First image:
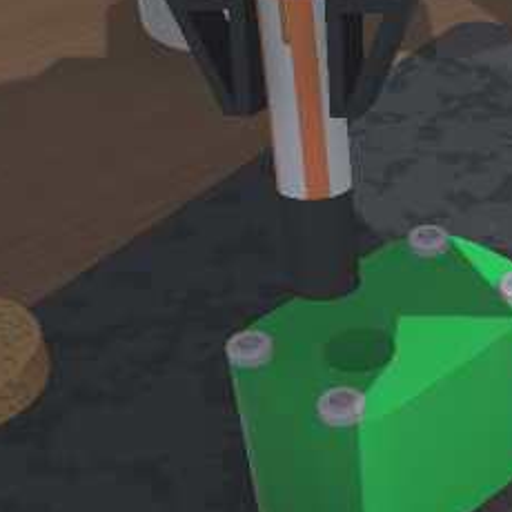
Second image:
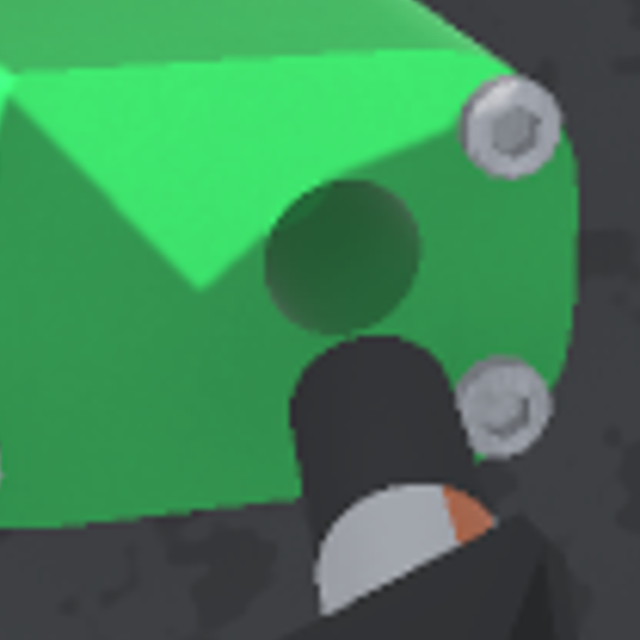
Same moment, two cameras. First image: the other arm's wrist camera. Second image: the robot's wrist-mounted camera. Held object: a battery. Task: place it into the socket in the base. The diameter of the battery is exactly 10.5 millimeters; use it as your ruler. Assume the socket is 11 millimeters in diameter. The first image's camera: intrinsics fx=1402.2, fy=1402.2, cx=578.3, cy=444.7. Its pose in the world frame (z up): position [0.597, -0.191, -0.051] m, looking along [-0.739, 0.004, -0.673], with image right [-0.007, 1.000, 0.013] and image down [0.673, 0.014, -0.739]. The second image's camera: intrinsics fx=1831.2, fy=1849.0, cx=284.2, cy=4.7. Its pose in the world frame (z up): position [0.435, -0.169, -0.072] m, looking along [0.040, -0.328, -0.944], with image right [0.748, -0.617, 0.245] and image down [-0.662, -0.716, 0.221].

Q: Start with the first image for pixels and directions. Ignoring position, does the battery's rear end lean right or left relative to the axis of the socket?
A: Right
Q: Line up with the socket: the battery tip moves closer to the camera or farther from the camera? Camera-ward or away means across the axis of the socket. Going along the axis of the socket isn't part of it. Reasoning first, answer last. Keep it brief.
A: The first image: tip at (325, 287), socket at (359, 349)
The second image: tip at (370, 403), socket at (342, 257)
Let g be the gap along the axis, d the offset away from the first image's camera, and s the offset to the right in the first image
s ≈ -3.9 mm
In the first image it looks 9.7 mm out along the axis: 0.79 g + 0.62 d + 0.01 s = 9.7
In the second image it looks -4.3 mm across the axis (right is positive): -0.96 d - 0.26 s = -4.3
Solving: g = 8.0 mm, d = 5.5 mm
So: Closer
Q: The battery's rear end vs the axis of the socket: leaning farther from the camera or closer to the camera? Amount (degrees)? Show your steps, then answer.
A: If it were straight, the battery would be seen about 55° from end-on
It's seen about 66° from end-on
Its rear end leans 66 - 55 = 11° farther from the camera, so its tip points closer to the camera
So: 11° farther
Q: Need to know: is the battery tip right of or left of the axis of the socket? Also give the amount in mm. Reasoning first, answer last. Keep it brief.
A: Tip at (325, 287), socket at (359, 349)
Gap along the axis ≈ 8.0 mm
Pushed straight in, it lands at (330, 330)
Its miss has a component of 25.9 px left
Scale that way ≈ 6.7 px/mm
Offset = 25.9 / 6.7 = 3.9 mm
So: 3.9 mm left
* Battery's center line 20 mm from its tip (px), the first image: (311, 157)
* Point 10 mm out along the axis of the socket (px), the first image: (352, 295)
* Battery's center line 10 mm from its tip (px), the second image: (395, 500)
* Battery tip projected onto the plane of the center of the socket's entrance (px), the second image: (336, 352)
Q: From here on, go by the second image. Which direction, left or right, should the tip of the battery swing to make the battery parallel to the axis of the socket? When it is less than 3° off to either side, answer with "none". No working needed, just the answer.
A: Left
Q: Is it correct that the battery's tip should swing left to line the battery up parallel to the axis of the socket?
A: Yes
